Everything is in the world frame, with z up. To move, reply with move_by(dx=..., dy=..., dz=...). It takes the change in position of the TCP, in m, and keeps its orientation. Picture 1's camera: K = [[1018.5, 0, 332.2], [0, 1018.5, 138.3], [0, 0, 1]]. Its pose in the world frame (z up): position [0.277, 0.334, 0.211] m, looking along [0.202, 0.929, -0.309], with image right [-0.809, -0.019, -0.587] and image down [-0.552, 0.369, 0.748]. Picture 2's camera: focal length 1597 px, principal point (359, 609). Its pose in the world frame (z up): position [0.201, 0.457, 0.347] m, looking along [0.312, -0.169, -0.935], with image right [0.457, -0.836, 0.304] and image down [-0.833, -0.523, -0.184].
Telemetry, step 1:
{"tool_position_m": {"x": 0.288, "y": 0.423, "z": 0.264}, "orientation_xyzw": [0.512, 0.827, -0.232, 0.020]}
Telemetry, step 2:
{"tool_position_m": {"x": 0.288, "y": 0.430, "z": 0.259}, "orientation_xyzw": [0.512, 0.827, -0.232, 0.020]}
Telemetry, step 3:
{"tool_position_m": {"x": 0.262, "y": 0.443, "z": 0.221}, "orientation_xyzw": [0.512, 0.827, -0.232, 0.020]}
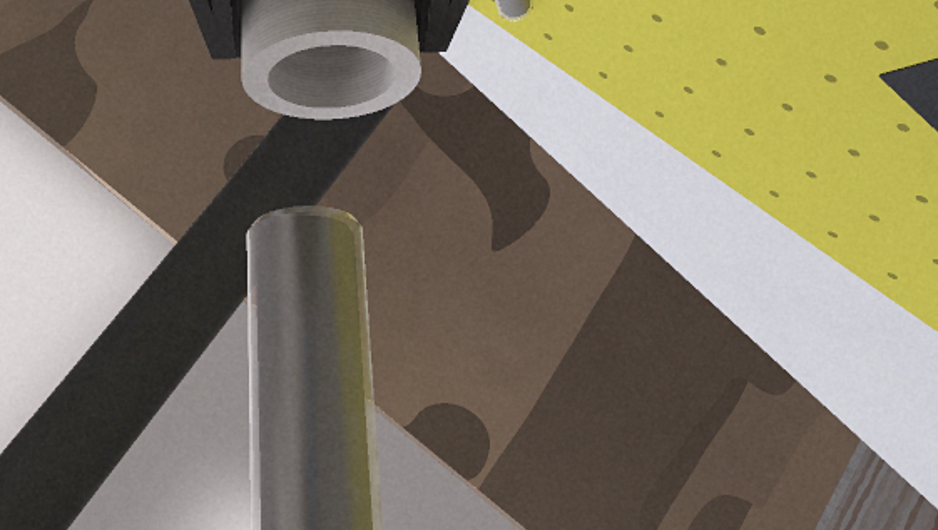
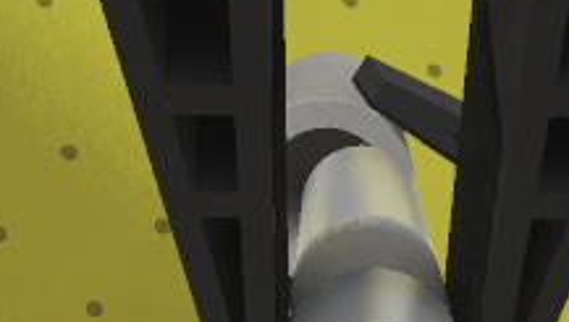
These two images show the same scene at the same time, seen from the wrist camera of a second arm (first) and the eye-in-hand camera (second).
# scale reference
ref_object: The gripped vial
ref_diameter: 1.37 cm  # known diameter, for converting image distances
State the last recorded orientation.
[0.512, 0.827, -0.232, 0.020]
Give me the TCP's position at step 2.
{"x": 0.288, "y": 0.430, "z": 0.259}
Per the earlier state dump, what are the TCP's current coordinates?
{"x": 0.262, "y": 0.443, "z": 0.221}
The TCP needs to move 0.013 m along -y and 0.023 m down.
move_by(dx=0.000, dy=-0.013, dz=-0.023)
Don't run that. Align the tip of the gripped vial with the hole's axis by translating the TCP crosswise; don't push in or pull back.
move_by(dx=-0.003, dy=0.002, dz=-0.003)
